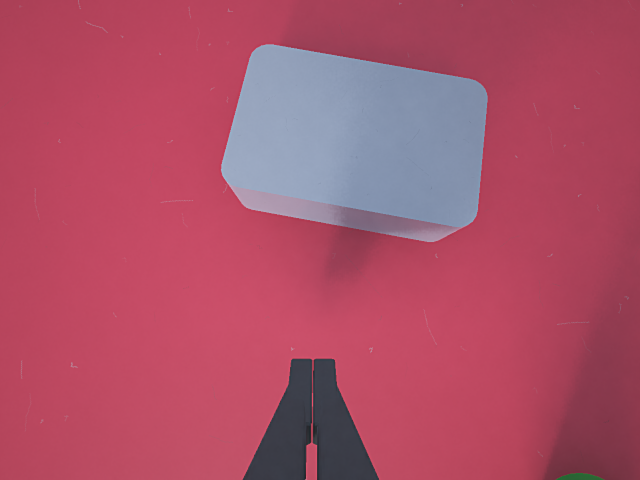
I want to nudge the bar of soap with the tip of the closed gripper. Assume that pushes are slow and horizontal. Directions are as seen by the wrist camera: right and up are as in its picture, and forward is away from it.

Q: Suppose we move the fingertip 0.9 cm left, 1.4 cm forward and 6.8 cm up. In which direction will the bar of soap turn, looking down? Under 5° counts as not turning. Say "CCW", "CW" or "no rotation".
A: CW

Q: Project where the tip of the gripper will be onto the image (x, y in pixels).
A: (287, 159)

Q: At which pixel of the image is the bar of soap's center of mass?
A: (354, 148)
